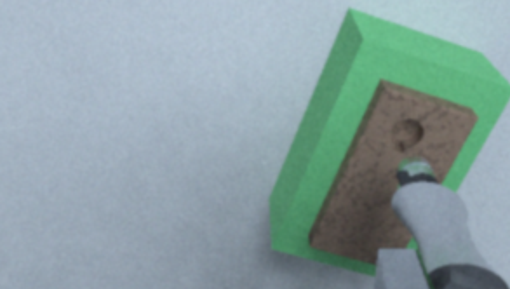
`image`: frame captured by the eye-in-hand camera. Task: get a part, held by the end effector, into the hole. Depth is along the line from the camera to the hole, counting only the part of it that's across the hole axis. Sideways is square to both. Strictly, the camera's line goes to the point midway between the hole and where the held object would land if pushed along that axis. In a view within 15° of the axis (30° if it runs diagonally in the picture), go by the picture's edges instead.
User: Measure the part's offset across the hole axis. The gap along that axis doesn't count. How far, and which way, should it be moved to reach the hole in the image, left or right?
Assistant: 3 mm right
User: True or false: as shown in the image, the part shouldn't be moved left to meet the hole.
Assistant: True
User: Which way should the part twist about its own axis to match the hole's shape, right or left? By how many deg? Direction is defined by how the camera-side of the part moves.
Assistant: 6° left
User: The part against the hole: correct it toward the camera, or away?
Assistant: away
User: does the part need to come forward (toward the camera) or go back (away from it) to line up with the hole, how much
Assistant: back, 3 mm
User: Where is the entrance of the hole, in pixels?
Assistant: (407, 134)
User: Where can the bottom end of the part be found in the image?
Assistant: (412, 170)
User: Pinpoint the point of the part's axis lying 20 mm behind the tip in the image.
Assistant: (432, 214)
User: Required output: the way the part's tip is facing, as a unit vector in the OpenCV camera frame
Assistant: [0.00, -0.48, 0.88]
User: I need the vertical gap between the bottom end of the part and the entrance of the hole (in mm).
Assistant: 23
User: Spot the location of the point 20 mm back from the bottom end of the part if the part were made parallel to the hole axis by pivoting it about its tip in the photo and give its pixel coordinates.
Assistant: (432, 214)
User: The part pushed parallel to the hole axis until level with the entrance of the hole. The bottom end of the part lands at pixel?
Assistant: (395, 130)
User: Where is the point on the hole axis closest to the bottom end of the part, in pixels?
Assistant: (426, 174)
